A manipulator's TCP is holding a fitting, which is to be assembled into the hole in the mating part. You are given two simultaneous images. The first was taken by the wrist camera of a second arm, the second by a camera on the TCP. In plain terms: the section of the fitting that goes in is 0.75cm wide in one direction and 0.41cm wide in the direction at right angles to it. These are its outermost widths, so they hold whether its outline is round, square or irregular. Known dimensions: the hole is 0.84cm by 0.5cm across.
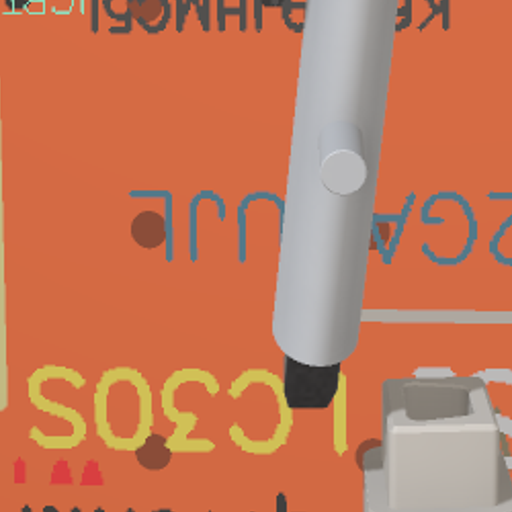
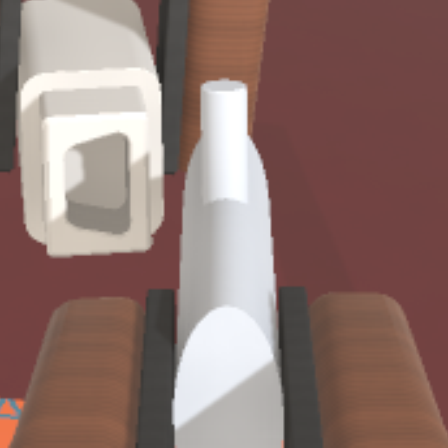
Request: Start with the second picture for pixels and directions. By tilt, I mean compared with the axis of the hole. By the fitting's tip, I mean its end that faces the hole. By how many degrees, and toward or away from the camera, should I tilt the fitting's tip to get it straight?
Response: 6 degrees, toward the camera.
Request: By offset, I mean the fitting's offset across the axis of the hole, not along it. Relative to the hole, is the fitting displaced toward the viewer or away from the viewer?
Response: Away from the viewer
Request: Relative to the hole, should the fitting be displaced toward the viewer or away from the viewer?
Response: Toward the viewer
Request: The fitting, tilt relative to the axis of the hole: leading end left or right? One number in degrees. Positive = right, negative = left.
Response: 6
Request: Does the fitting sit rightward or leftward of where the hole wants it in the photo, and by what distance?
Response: Rightward, 9.6 mm
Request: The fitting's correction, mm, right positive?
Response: -9.6 mm
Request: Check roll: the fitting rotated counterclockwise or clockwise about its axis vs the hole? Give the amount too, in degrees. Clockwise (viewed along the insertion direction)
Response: 0°
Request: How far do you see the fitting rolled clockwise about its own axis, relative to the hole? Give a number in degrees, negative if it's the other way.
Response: 0
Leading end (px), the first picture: (308, 395)
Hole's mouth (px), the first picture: (438, 400)
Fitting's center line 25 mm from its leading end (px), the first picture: (343, 81)
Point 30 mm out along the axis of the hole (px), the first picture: (439, 13)
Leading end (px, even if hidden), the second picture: (226, 190)
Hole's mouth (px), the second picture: (97, 186)
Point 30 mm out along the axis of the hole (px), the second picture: (127, 359)
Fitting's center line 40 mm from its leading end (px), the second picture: (228, 392)
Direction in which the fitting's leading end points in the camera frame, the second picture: [-0.01, -0.15, 0.99]
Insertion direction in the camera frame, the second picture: [-0.12, -0.22, 0.97]
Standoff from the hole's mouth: 0.4 mm
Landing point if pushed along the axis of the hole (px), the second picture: (225, 188)
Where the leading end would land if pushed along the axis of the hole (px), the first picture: (308, 400)
